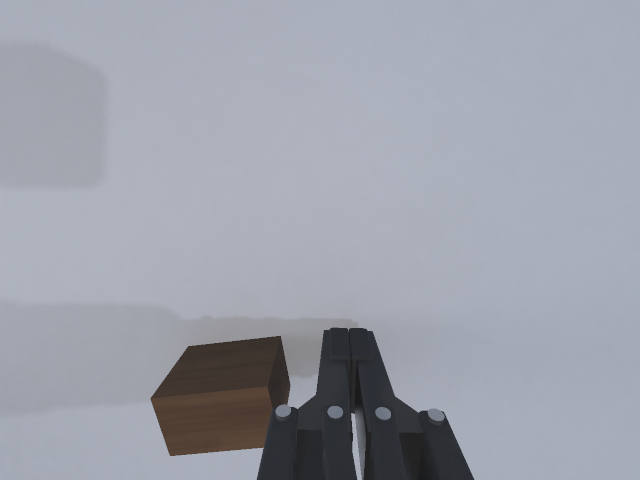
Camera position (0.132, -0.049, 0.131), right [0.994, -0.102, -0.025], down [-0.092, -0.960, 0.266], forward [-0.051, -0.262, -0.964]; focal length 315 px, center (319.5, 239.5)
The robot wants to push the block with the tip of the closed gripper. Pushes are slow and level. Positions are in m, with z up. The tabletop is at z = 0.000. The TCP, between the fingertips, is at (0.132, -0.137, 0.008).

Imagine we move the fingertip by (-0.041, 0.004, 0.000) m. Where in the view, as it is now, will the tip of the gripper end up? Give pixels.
(255, 352)

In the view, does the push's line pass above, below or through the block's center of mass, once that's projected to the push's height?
Above it

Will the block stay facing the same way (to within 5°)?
No.

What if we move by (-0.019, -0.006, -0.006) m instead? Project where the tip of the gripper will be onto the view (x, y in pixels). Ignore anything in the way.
(307, 359)

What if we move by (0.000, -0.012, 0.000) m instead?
(349, 376)

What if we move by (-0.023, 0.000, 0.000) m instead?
(296, 357)
